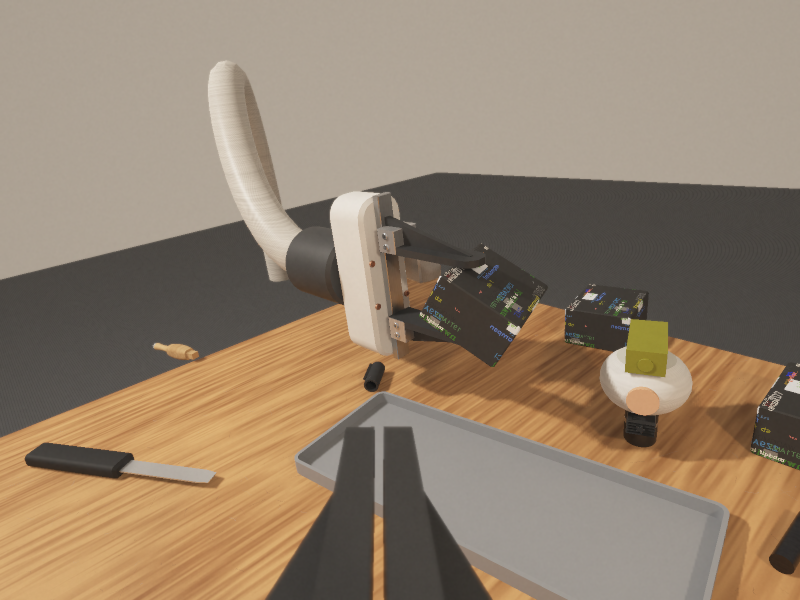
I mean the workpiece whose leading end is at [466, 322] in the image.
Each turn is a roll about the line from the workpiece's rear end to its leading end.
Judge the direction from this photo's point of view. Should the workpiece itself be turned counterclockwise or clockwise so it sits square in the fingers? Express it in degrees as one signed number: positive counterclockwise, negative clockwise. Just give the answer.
31.4
